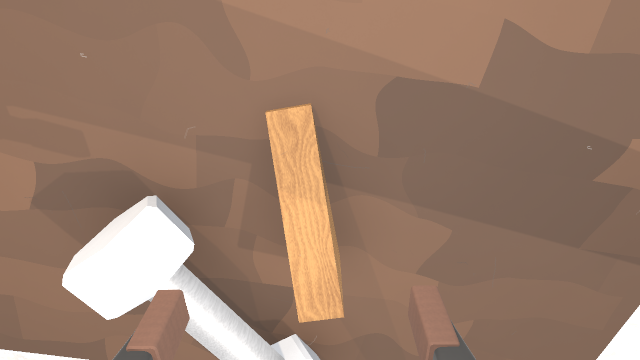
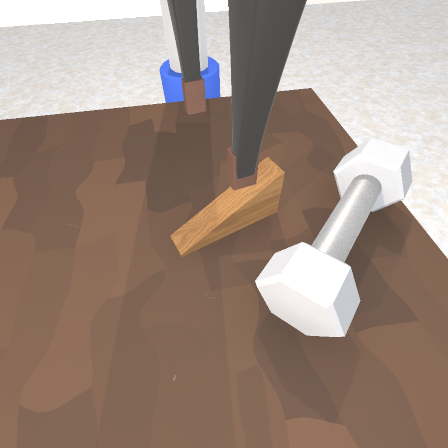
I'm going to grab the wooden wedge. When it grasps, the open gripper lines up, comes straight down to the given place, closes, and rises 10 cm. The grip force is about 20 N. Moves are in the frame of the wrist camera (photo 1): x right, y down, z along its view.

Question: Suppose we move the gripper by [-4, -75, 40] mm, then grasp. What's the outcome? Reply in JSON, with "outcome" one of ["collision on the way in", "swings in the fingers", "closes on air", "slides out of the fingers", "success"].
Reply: {"outcome": "closes on air"}

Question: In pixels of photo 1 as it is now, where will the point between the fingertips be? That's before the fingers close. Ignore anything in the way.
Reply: [294, 102]

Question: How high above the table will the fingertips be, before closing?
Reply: 17 mm

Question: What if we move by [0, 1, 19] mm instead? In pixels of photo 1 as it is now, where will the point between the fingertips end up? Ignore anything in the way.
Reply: [300, 287]

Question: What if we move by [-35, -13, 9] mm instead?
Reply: [201, 259]

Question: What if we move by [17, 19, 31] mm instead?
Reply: [342, 324]

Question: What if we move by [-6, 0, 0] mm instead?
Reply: [279, 303]

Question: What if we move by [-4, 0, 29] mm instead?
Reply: [292, 279]
